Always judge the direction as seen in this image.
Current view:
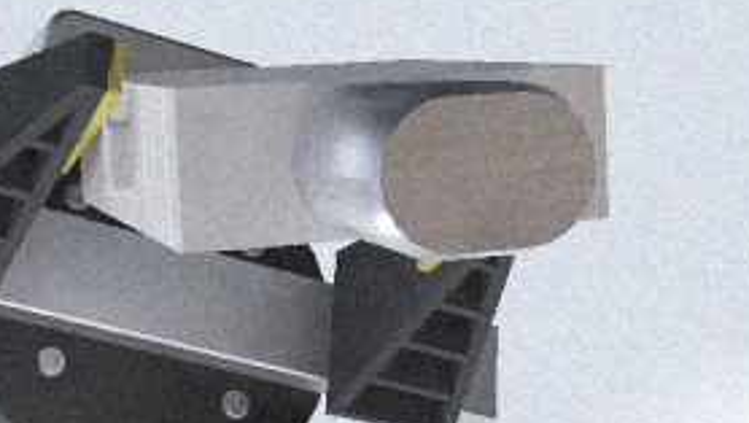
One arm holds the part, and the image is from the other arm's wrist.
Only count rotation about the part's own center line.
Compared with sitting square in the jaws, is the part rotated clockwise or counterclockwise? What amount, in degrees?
19 degrees counterclockwise
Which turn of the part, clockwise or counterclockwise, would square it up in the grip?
clockwise
